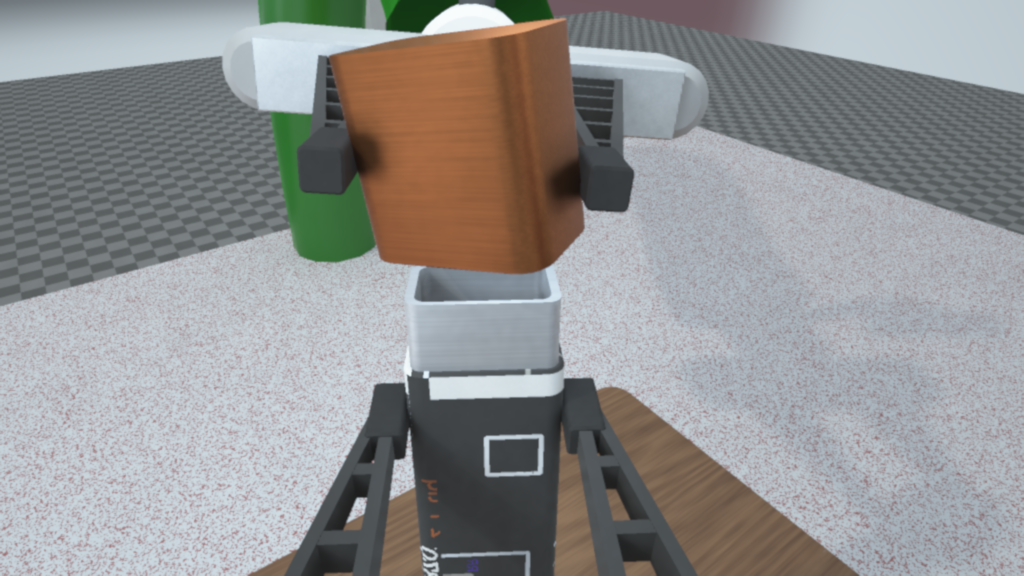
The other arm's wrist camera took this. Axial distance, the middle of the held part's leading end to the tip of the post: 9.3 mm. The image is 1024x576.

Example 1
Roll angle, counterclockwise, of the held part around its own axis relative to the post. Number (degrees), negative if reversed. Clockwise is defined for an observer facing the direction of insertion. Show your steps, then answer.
Across its leading end, its midline runs from [404, 236] to [570, 247]
Matched to the post, that would run from [387, 255] to [575, 227]
So it's rolled about 29° clockwise
Answer: -29
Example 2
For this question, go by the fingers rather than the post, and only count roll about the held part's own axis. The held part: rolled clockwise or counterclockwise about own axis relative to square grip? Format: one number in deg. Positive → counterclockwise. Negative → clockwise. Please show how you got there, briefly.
Across its leading end, its midline runs from [404, 236] to [570, 247]
Square in the fingers, that would run from [387, 255] to [575, 227]
So it's rolled about 29° clockwise
Answer: -29
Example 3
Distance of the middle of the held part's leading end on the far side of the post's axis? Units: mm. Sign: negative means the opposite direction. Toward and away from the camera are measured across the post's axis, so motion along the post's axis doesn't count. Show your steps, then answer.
Leading end at [481, 241], post at [482, 282]
Gap along the axis ≈ 9.3 mm
Pushed straight on, it lands at [482, 288]
Its miss has a component of 5.9 px closer to the camera
Scale that way ≈ 2.32 px/mm
Offset = 5.9 / 2.32 = 2.5 mm
Answer: -2.5
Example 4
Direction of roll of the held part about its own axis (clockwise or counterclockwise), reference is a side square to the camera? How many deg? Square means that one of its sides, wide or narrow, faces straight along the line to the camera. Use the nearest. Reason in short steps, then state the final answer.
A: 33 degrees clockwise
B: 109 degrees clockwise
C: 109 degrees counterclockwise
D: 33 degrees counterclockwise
Across its leading end, its midline runs from [404, 236] to [570, 247]
Square to the camera, that would run from [387, 257] to [575, 226]
So it's rolled about 33° clockwise
Answer: A
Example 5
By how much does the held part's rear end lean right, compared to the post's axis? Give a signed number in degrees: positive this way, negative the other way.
-8
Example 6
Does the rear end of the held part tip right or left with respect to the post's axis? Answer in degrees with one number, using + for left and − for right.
8
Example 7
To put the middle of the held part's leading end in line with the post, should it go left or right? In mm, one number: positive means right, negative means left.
0.1
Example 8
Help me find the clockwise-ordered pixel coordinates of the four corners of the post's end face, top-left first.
[412, 264], [552, 262], [563, 301], [402, 305]
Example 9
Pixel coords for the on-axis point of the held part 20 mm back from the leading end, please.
[462, 131]
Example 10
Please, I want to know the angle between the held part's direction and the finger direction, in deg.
90
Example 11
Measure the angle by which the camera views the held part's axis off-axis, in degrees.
69
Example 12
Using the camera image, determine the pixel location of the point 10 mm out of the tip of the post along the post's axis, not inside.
[481, 233]
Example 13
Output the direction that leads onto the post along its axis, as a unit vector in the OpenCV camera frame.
[0.00, 0.90, 0.44]
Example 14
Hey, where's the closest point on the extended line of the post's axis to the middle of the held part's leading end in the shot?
[481, 236]
